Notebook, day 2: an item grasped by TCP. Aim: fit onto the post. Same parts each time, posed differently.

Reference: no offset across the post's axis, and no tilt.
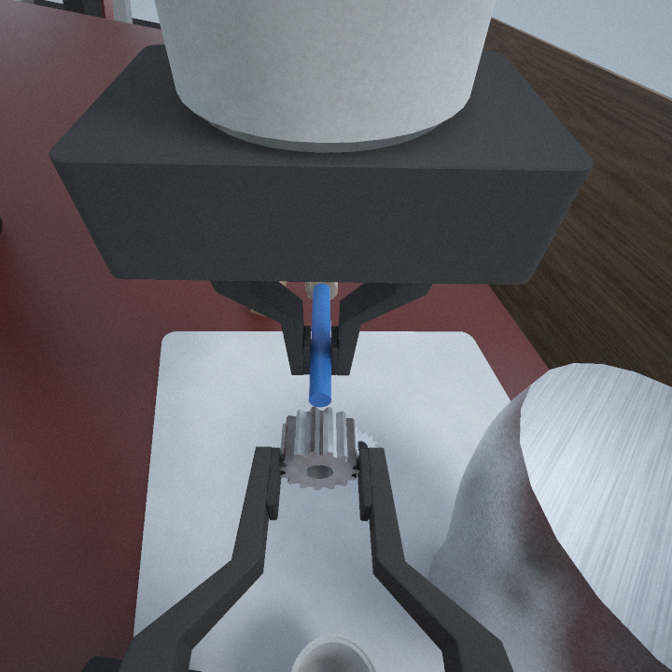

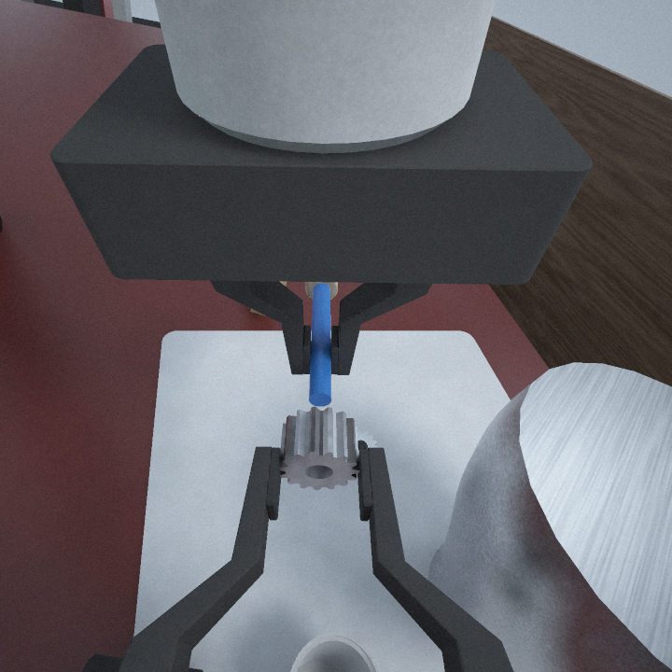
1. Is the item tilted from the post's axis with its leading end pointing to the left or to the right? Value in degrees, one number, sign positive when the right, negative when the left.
0

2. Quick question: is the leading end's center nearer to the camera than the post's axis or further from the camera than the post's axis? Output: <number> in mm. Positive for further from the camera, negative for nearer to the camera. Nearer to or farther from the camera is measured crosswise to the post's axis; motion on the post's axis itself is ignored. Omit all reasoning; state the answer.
0

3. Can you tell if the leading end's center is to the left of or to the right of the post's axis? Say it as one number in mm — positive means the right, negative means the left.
0

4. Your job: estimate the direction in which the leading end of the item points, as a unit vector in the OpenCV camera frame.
[0.00, -0.69, 0.72]

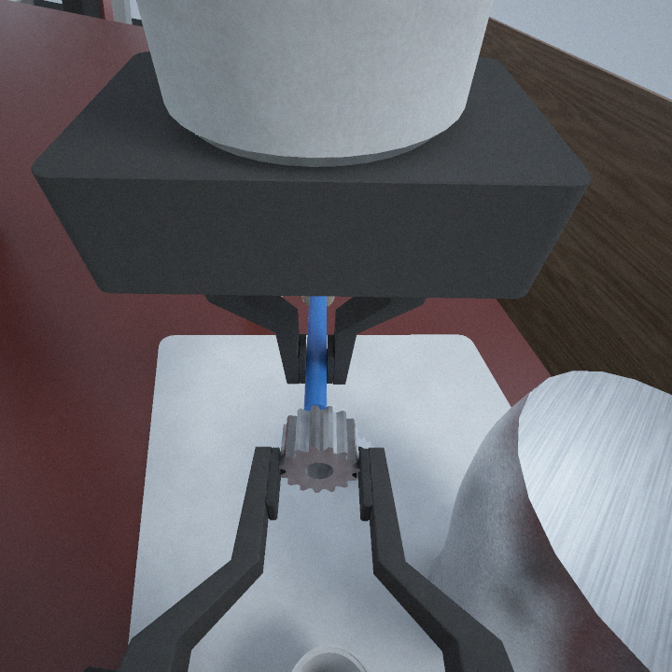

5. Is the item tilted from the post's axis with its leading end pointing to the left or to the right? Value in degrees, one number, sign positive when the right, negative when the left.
0

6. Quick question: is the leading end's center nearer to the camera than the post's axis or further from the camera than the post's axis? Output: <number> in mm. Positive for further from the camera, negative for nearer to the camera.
0

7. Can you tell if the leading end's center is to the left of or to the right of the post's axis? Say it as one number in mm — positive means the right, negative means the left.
2

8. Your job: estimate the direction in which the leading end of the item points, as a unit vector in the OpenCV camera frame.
[0.01, -0.62, 0.79]

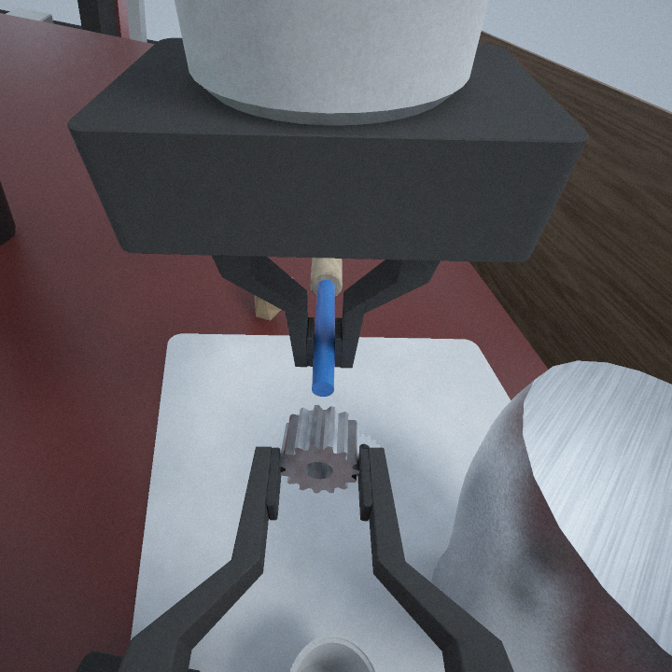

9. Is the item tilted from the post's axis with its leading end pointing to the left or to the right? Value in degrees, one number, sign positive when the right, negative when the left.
3

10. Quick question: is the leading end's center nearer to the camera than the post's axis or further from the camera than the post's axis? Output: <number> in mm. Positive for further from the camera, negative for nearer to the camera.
3

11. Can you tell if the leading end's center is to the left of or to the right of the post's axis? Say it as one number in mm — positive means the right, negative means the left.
0

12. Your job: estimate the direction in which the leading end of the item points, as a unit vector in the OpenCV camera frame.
[0.06, -0.59, 0.80]

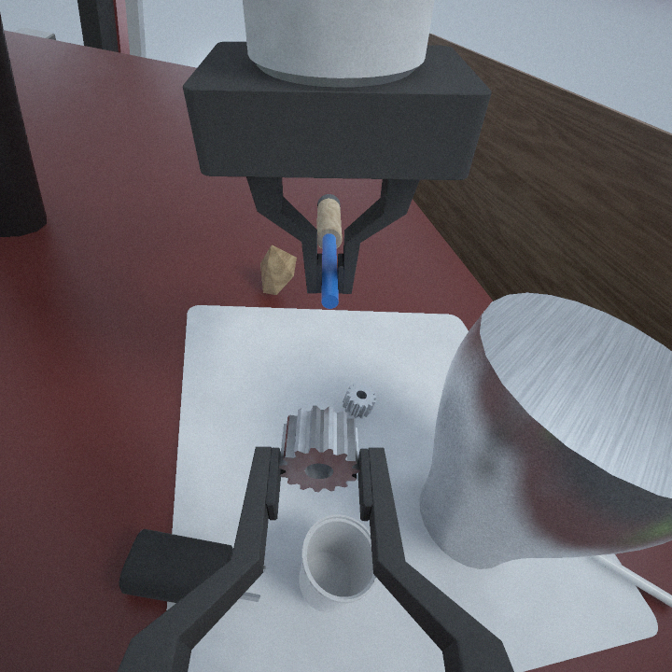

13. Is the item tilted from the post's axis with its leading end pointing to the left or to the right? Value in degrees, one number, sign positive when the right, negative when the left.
1

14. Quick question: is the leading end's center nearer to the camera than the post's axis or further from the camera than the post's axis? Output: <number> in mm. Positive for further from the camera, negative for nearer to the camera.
0

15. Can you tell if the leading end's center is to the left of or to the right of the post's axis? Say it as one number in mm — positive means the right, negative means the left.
-3

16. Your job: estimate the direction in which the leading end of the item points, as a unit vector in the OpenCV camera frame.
[0.02, -0.64, 0.77]

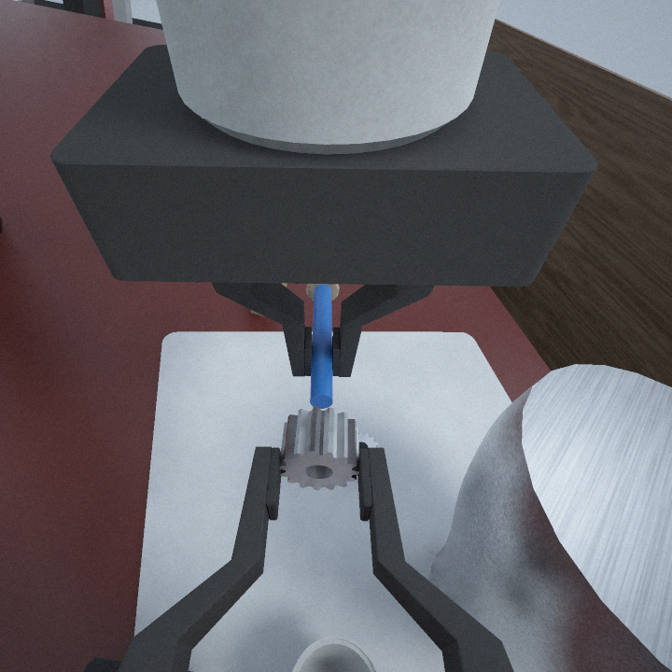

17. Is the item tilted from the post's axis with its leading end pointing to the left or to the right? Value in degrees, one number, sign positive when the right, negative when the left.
2

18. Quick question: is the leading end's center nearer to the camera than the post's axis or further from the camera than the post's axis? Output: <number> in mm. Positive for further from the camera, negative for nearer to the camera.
0

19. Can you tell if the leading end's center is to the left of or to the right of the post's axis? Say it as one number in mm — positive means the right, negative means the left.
0

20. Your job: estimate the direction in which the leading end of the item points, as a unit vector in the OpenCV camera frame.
[0.04, -0.69, 0.72]

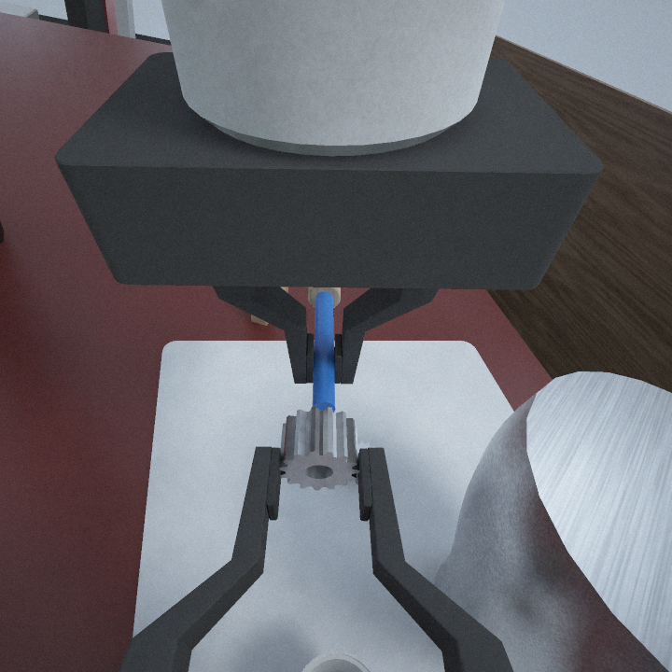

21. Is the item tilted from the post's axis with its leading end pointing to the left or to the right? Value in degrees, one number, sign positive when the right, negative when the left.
0

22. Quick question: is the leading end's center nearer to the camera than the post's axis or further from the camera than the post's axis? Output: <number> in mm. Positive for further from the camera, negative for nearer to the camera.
0

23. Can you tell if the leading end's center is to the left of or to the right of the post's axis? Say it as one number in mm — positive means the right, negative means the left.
-1

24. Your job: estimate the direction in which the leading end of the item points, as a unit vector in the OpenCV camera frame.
[0.00, -0.69, 0.72]

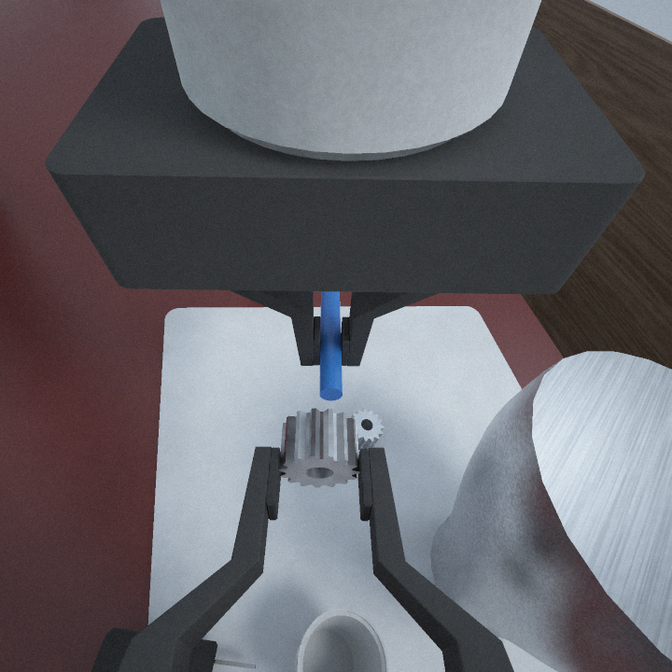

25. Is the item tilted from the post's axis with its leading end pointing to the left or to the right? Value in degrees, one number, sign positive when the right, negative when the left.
0

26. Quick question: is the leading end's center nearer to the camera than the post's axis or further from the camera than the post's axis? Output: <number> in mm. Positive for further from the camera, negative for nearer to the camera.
1

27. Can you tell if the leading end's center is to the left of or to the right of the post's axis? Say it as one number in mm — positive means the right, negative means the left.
-3

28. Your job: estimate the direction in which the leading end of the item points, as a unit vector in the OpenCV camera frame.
[0.00, -0.75, 0.66]
